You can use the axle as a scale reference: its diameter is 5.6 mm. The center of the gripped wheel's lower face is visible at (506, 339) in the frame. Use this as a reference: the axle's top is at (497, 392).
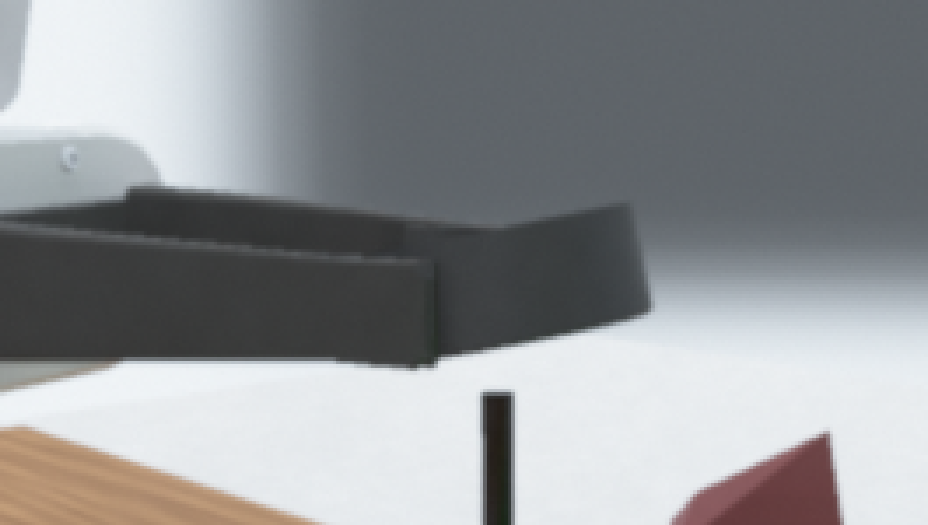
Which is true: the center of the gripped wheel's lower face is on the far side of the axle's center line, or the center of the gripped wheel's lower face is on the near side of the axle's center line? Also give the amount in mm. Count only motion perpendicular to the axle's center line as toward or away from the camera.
Unclear from this view: probably between 3.0 mm to the near side and 11.0 mm to the far side. I'd look again from closer, or from another side.
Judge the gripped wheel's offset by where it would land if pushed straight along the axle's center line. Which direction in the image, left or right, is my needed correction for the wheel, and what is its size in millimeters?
Left, 1.5 mm
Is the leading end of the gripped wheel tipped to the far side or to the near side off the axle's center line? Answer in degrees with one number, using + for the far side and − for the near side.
-5.6
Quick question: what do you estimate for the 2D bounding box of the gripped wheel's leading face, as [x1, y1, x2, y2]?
[364, 310, 653, 368]
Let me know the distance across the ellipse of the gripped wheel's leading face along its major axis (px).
295 px
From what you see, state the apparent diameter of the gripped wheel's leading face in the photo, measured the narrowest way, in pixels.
17 px
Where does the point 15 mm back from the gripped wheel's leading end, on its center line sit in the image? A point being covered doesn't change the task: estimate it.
(489, 248)
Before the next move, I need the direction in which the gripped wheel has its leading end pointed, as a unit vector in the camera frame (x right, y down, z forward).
[0.20, 0.98, 0.04]
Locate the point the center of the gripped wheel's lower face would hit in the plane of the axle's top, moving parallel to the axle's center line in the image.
(506, 390)
